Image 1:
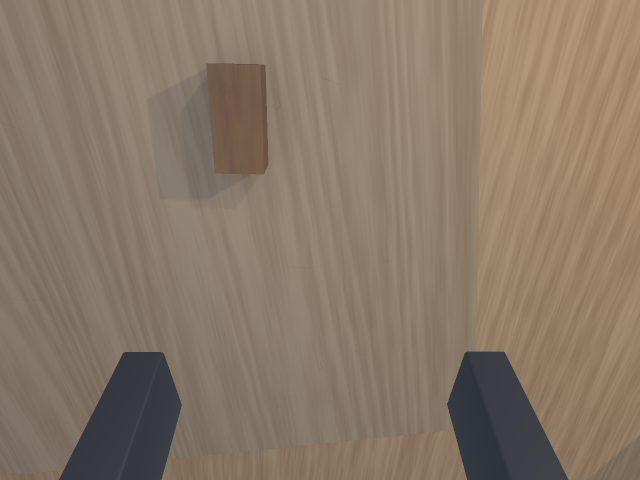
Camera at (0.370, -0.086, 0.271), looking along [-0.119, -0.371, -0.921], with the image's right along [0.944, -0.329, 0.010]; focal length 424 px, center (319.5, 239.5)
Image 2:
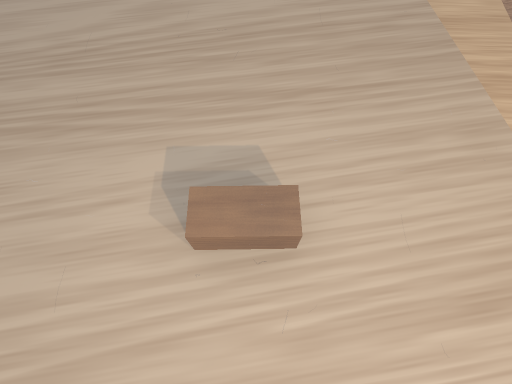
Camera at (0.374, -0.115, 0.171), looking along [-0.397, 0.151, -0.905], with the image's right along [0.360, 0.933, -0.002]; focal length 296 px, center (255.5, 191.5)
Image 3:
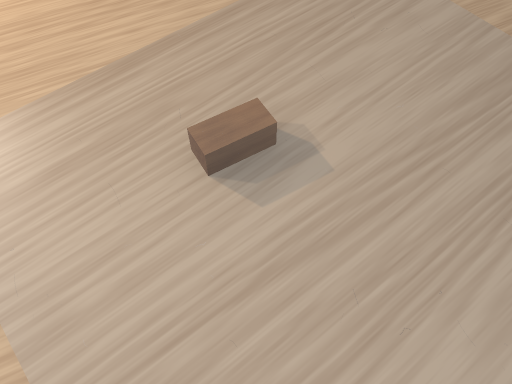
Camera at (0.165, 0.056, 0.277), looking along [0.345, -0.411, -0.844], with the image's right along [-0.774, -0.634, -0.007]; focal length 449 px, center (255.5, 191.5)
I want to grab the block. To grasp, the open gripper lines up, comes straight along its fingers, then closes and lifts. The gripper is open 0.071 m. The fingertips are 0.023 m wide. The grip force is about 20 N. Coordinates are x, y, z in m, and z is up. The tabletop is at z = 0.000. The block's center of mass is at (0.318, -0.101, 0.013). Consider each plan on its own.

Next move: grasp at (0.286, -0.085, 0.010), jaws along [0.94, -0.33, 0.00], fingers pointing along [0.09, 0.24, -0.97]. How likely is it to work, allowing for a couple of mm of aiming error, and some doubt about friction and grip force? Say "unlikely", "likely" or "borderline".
unlikely

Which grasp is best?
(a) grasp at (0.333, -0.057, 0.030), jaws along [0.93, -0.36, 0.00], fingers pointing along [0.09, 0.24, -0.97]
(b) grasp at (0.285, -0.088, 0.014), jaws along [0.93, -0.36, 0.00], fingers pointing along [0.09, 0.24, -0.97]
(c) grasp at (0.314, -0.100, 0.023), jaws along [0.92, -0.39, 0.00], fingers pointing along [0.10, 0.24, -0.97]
(c)

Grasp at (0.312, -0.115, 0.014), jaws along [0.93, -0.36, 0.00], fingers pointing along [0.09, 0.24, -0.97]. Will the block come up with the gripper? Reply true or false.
true

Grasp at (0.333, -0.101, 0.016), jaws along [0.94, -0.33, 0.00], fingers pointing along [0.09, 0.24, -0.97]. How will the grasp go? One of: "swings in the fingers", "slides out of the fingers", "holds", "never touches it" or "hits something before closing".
holds

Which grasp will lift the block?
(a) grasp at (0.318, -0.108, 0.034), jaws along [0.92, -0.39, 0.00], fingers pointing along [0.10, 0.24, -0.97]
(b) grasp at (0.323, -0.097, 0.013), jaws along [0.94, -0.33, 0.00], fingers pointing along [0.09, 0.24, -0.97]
(b)
